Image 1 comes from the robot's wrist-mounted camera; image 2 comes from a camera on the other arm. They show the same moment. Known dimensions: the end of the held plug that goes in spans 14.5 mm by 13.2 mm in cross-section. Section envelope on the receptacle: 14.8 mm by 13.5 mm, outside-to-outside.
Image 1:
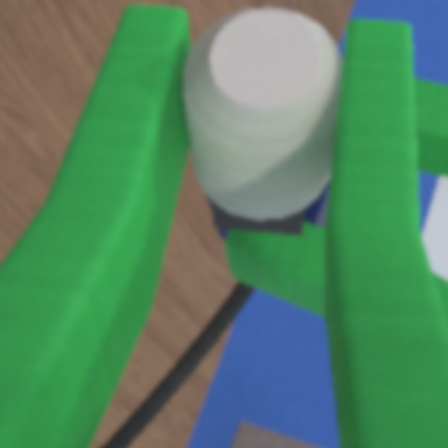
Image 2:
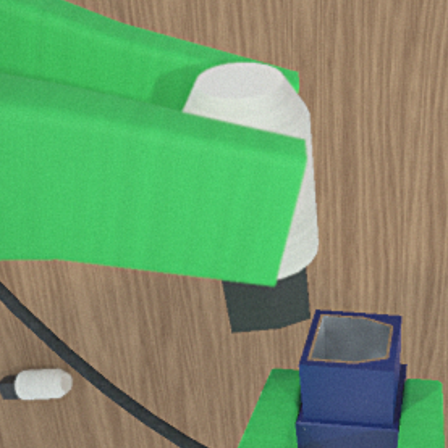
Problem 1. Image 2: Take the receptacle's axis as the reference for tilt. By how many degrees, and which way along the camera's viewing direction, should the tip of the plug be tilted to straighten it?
4° toward the camera

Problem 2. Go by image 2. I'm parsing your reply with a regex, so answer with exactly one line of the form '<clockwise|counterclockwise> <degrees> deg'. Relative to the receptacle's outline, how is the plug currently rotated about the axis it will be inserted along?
counterclockwise 14 deg

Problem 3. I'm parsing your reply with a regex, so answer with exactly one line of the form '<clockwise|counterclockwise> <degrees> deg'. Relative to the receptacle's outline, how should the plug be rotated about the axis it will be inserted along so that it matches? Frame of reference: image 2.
clockwise 14 deg

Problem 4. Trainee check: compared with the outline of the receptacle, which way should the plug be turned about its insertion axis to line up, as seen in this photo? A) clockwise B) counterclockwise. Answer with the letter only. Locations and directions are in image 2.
A

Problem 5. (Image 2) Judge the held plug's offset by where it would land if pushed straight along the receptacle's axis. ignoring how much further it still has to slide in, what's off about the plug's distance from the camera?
it's too close

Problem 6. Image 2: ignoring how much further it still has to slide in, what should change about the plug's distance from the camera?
make it farther

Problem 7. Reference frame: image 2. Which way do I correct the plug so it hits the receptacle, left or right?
right

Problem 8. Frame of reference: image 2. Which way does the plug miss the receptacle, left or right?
left
